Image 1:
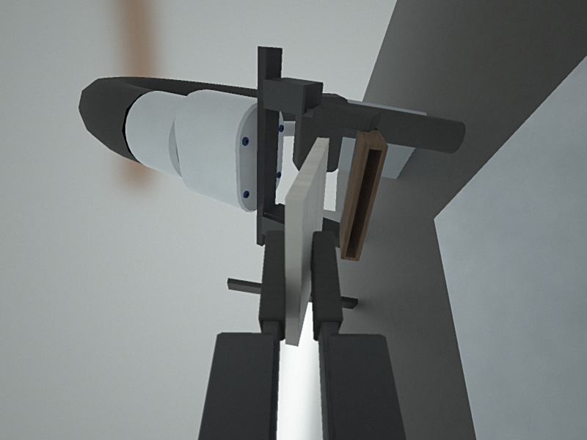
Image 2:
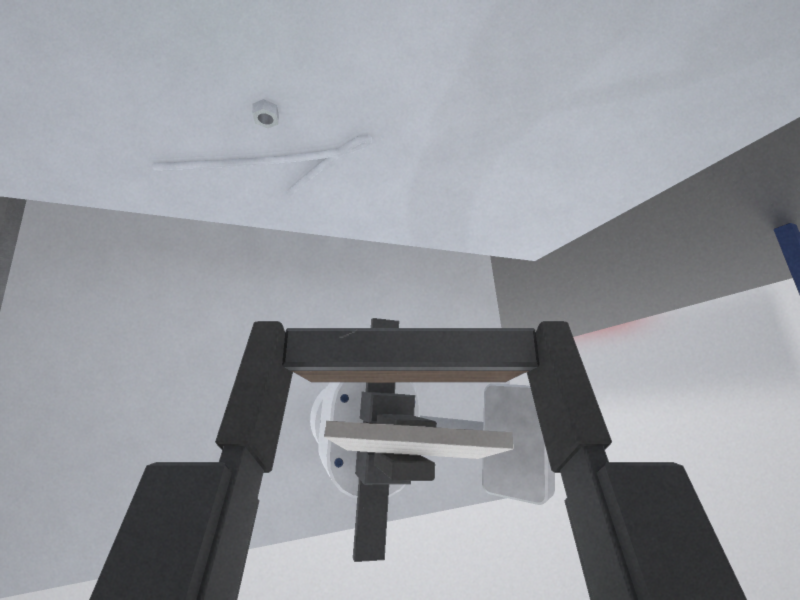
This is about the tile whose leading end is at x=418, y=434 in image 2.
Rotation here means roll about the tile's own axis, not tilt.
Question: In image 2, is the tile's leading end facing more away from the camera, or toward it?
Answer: Toward
